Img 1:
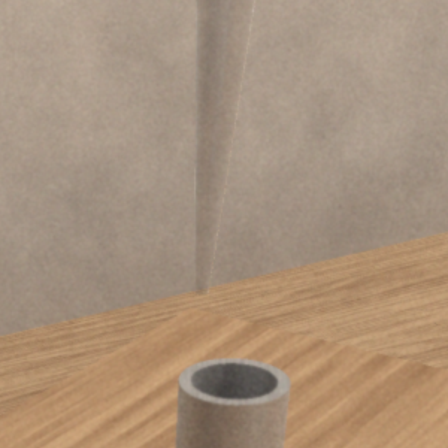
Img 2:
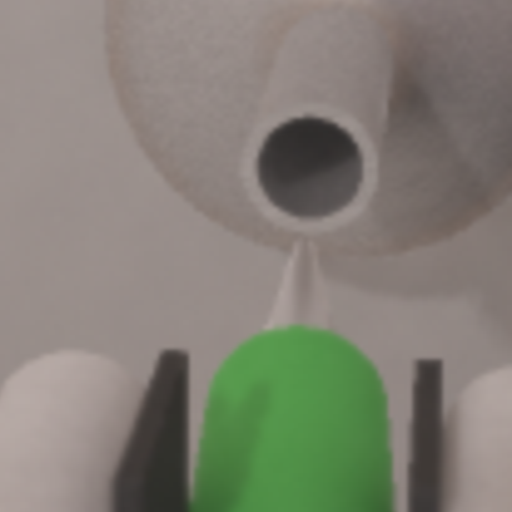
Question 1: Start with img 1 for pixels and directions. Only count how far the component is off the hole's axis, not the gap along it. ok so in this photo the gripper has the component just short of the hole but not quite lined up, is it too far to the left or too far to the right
too far to the left
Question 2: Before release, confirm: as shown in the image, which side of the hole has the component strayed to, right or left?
Left
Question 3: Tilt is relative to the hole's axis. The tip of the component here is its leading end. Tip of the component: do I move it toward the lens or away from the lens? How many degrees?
Toward the lens, 4°
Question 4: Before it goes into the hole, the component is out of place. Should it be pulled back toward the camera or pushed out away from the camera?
Pulled back
